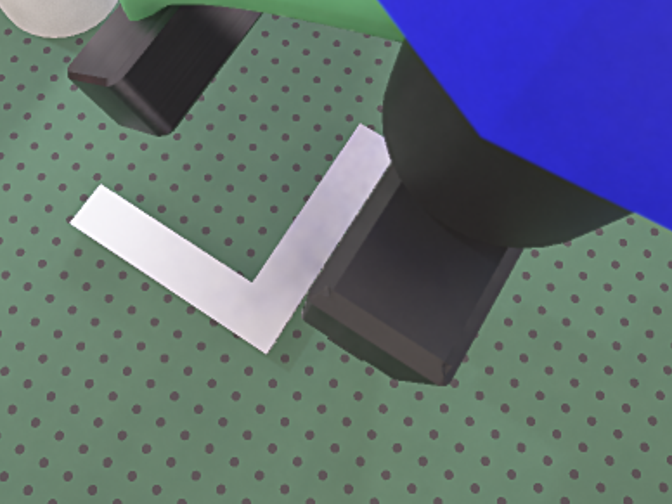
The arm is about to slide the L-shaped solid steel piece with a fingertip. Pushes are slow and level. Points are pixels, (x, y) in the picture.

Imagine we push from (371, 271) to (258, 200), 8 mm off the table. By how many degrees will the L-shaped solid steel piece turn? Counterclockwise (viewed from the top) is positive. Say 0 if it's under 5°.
15
